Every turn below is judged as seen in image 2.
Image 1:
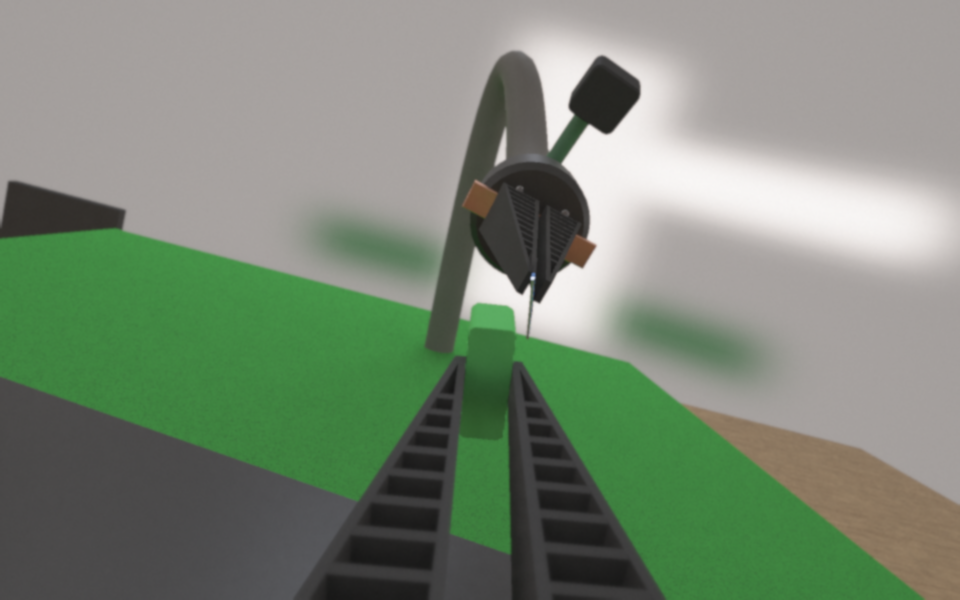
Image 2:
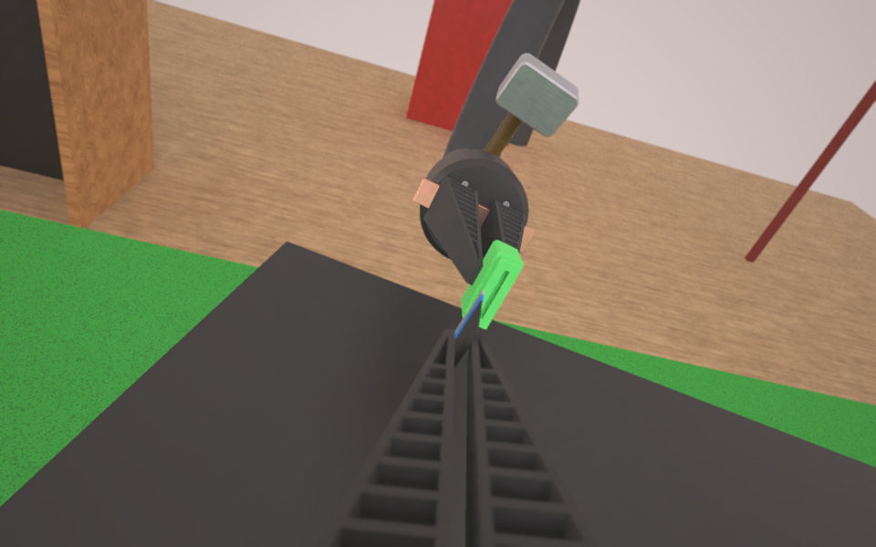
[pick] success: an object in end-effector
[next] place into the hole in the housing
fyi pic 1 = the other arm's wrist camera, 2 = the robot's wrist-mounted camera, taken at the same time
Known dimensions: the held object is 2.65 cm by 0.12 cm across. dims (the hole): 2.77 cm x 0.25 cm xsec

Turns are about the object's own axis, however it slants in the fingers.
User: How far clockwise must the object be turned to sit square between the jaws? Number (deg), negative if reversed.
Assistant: -24

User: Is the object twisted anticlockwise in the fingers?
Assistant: No
